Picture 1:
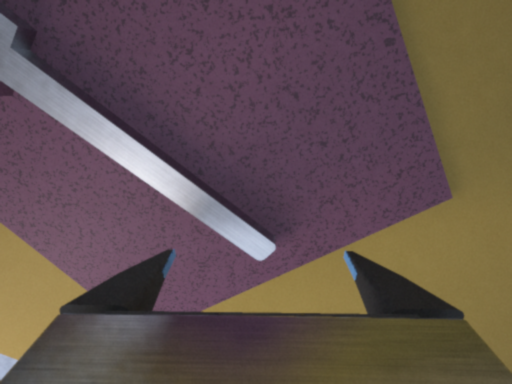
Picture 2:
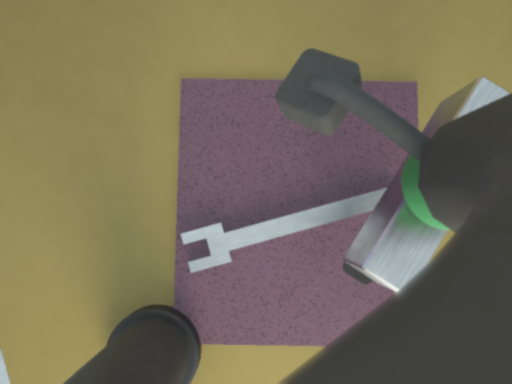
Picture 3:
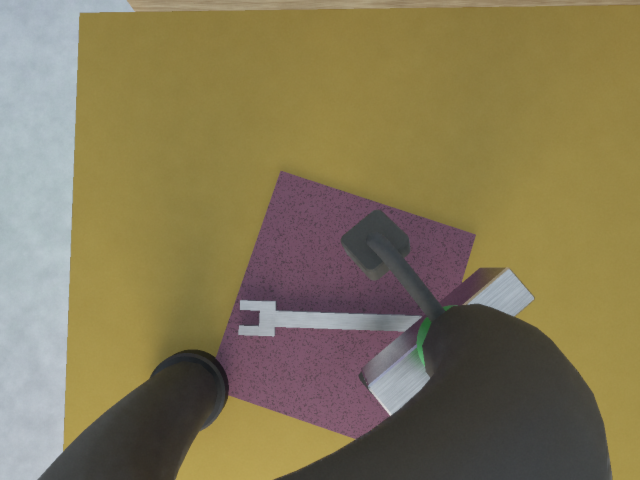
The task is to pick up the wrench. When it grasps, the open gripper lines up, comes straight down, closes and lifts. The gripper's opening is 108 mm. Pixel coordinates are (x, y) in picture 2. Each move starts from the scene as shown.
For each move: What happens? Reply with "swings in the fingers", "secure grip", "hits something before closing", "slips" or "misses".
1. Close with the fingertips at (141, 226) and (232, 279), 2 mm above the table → slips
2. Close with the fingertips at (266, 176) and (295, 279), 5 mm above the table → secure grip
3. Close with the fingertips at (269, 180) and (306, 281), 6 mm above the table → secure grip
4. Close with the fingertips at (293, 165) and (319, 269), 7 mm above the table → secure grip
